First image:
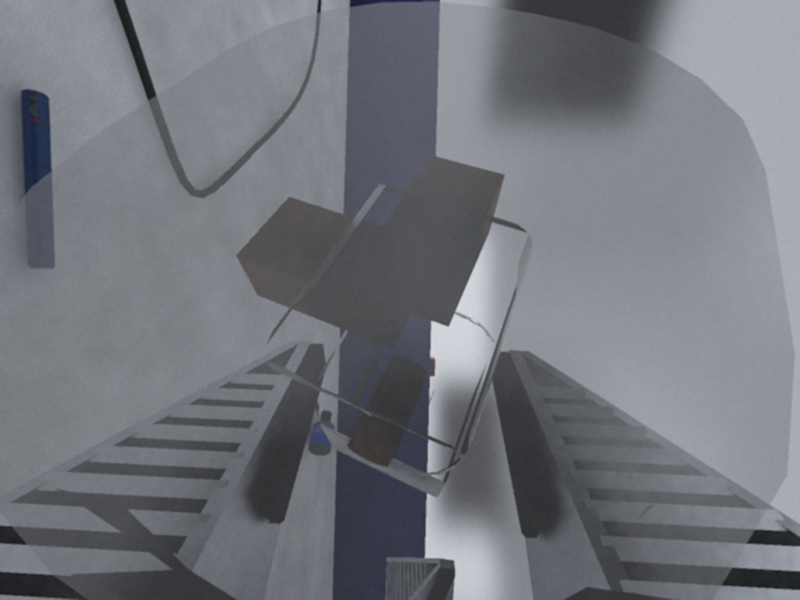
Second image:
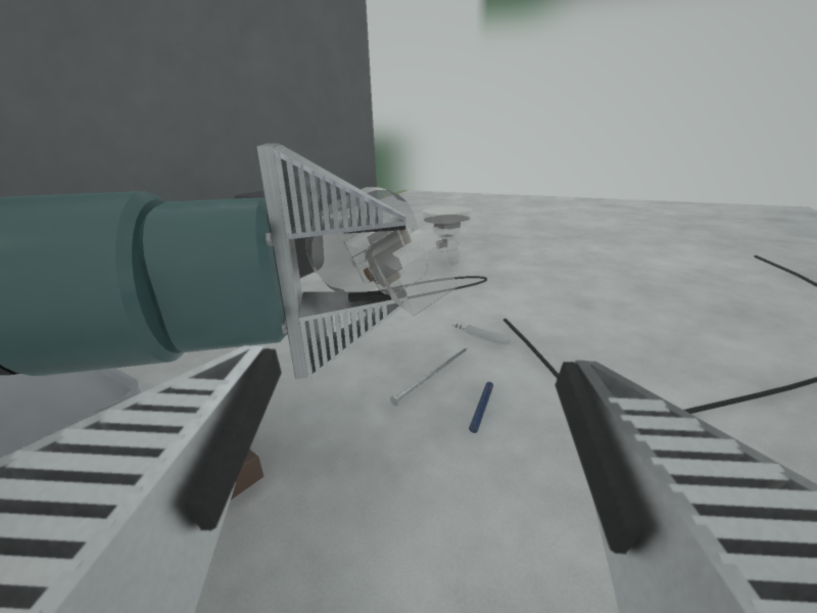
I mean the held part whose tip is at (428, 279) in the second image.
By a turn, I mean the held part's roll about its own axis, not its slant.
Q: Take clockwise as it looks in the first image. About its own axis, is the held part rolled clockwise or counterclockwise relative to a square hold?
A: Clockwise
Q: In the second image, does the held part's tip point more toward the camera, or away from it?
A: Toward
